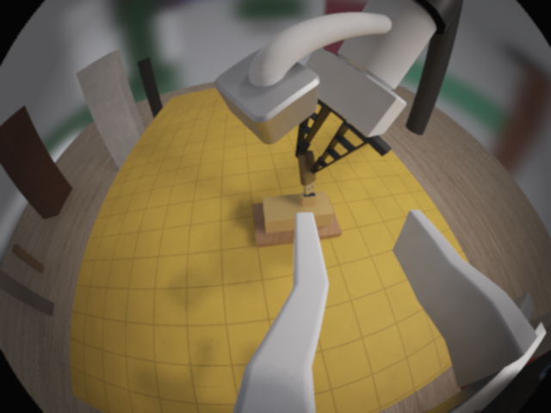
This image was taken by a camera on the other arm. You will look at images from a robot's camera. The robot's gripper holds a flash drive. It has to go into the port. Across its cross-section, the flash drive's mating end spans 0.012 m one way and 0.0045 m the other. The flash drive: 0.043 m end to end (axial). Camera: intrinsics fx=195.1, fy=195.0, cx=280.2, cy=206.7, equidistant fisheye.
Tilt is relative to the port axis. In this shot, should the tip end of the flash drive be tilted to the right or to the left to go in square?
It should be tilted to the left.
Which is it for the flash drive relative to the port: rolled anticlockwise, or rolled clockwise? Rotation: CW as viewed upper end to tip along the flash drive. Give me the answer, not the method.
Anticlockwise
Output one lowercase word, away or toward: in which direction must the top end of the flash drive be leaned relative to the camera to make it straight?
toward
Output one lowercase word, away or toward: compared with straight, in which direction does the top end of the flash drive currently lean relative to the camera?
away
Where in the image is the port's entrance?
[309, 194]
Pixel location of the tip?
[309, 192]
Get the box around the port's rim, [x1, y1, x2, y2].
[303, 192, 315, 197]
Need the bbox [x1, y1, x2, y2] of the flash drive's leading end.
[303, 189, 314, 195]
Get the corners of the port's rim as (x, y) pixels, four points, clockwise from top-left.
[303, 193], [314, 192], [315, 195], [304, 197]
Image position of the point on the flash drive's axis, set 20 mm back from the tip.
[307, 174]
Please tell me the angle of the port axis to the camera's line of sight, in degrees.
44
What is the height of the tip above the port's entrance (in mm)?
6.0
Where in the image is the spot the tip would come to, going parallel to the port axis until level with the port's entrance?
[308, 196]
